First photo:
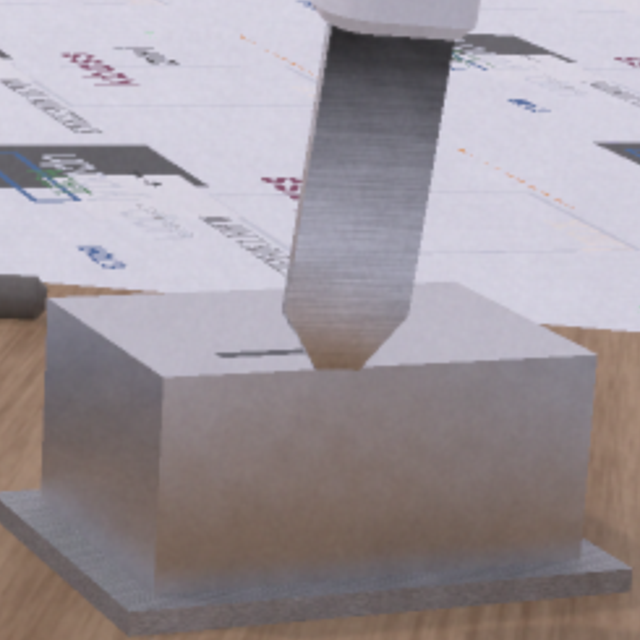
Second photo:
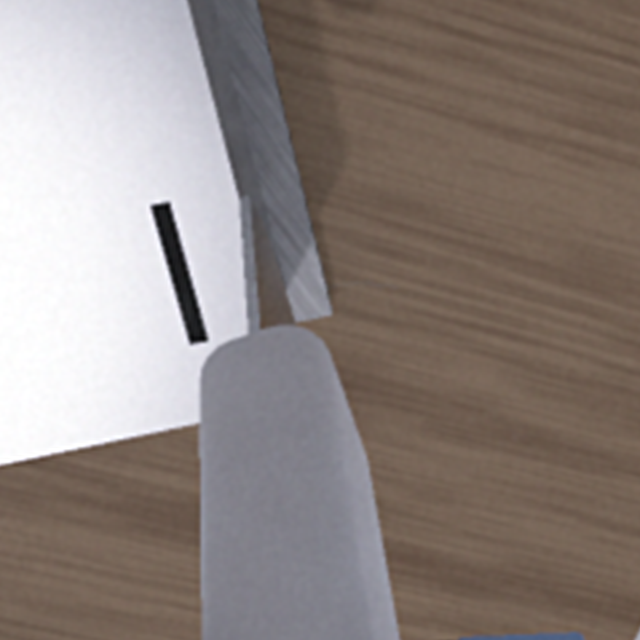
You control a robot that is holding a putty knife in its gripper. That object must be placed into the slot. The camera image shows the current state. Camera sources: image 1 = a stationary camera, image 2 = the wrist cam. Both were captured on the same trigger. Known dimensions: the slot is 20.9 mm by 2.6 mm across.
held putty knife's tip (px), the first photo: (336, 369)
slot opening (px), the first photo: (287, 352)
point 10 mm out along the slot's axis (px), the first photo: (291, 282)
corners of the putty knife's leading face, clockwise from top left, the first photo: (313, 368), (356, 368), (359, 370), (316, 369)
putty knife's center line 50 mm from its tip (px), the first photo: (394, 11)
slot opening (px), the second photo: (180, 274)
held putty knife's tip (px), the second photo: (267, 242)
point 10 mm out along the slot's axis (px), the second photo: (177, 313)
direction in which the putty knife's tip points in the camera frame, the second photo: [-0.11, -0.38, 0.92]
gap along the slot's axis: 0.0004 m
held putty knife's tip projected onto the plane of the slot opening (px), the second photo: (267, 240)
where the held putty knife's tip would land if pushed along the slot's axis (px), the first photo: (336, 372)
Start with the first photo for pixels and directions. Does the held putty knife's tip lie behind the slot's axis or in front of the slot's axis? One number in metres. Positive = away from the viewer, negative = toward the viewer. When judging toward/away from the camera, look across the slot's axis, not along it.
-0.0098
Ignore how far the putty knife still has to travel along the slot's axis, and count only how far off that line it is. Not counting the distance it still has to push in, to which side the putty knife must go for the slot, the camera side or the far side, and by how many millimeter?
To the far side, 9.8 mm.
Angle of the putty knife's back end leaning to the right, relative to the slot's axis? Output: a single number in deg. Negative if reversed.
5.5
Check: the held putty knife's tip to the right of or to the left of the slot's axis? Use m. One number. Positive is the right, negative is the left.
0.0070
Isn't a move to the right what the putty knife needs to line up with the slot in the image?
No
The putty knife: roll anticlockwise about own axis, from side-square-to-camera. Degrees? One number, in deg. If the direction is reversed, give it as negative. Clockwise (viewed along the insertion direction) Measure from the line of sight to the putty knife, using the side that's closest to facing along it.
32.0
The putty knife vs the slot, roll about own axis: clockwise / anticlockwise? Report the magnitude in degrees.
anticlockwise, 5.4°
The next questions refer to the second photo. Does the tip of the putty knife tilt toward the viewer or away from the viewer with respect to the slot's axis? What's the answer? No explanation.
away
